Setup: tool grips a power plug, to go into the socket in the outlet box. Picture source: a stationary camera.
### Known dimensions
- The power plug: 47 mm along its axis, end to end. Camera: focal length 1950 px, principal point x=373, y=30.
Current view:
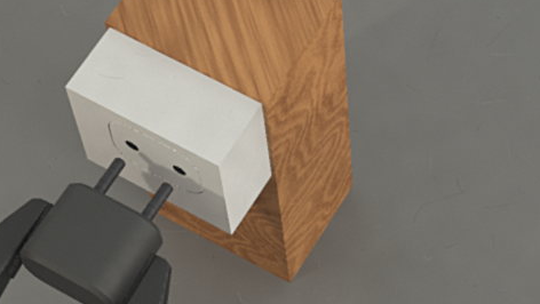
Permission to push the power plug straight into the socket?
Yes. It's lined up and straight, so push it straight in.
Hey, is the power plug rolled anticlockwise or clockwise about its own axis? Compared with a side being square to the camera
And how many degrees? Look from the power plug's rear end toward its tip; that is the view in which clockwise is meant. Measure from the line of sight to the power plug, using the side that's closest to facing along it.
21° anticlockwise
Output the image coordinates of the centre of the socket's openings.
x=155, y=158
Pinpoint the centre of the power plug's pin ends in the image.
x=144, y=172
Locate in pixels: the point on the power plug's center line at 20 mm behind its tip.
x=111, y=220
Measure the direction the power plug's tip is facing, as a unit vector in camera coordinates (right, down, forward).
[0.50, -0.75, 0.44]
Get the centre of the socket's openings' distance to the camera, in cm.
66.1 cm
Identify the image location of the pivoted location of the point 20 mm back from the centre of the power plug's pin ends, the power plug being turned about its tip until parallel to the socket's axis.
x=111, y=220
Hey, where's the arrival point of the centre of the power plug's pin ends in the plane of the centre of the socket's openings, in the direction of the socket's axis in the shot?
x=155, y=157
